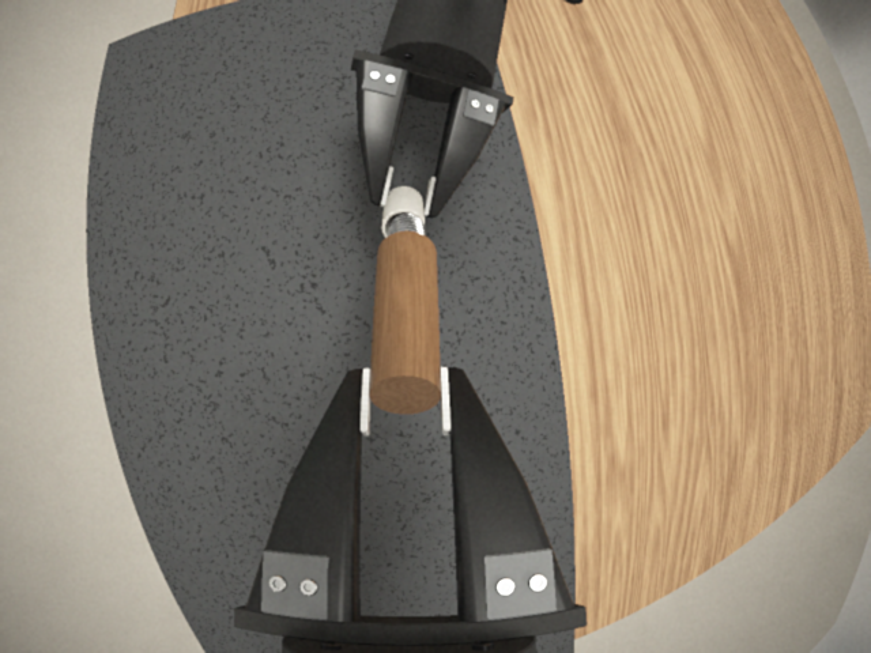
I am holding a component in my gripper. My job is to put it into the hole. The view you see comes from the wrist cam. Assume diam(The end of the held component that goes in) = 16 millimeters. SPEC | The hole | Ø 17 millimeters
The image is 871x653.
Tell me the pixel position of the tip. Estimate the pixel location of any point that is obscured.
x=407, y=227
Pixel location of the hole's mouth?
x=403, y=228
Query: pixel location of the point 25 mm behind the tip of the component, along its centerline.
x=406, y=261
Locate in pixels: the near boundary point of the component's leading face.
x=407, y=214
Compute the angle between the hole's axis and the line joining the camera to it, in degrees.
30.5
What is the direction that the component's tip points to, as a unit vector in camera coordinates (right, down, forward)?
[-0.03, -0.72, 0.69]
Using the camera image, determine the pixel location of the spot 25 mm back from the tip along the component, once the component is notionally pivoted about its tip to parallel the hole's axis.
x=408, y=258
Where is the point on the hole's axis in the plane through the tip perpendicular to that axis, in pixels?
x=403, y=229
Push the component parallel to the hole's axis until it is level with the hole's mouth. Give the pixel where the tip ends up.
x=407, y=227
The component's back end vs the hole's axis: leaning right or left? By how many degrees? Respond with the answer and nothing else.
1.0° left
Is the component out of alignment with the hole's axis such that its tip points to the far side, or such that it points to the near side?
Near side
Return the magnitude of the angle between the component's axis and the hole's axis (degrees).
2.8
